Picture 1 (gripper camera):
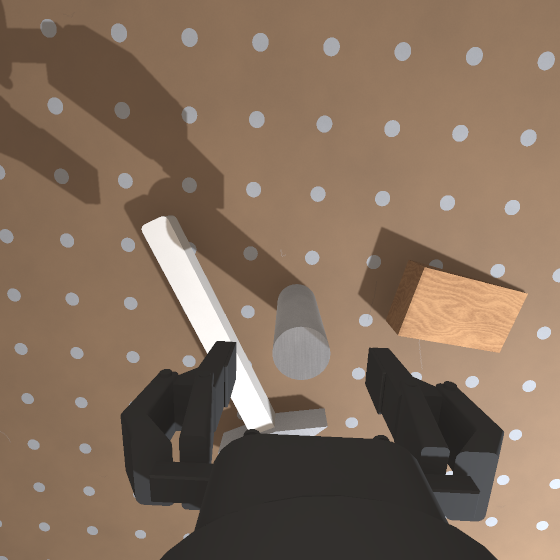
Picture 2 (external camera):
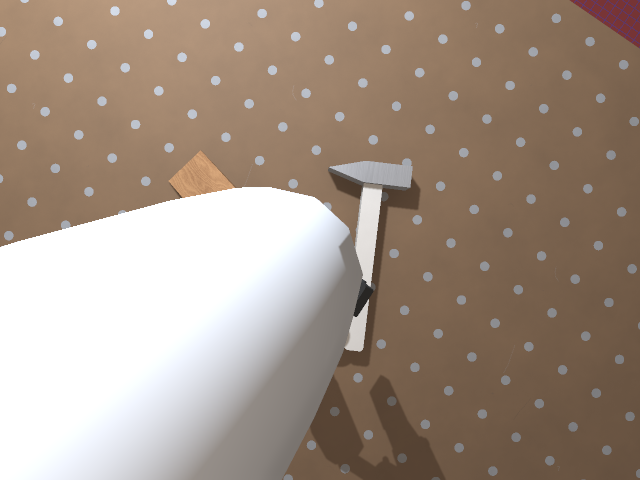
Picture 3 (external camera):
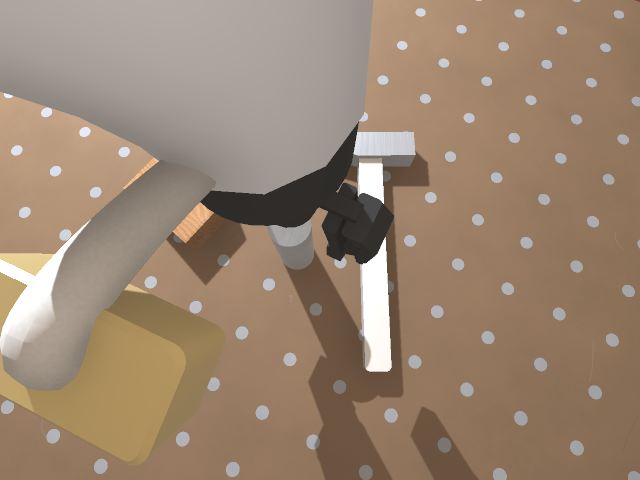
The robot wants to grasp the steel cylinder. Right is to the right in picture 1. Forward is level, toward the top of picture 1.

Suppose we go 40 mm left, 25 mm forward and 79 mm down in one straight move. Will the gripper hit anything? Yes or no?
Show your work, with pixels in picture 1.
Path of the gripper's tip: (301, 363) to (242, 278)
Height above the table: 101 mm to 22 mm
After 40 mm, a finger hits the steel cylinder at (324, 335).
Answer: Yes
